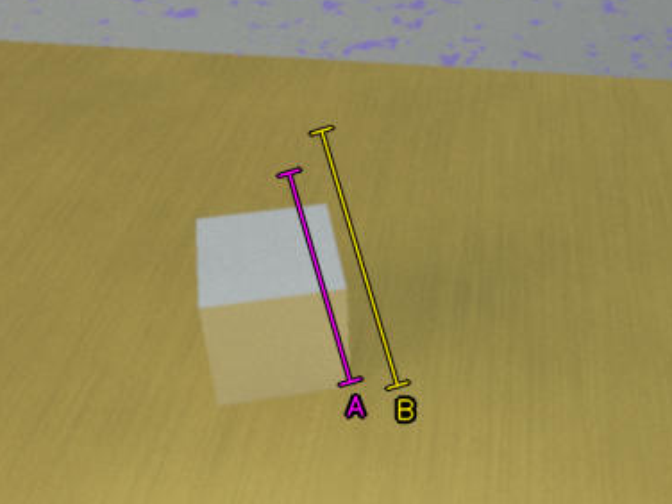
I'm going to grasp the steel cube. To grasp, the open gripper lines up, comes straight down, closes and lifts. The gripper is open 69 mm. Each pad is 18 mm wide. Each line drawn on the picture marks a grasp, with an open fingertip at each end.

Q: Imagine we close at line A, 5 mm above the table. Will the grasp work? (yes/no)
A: yes
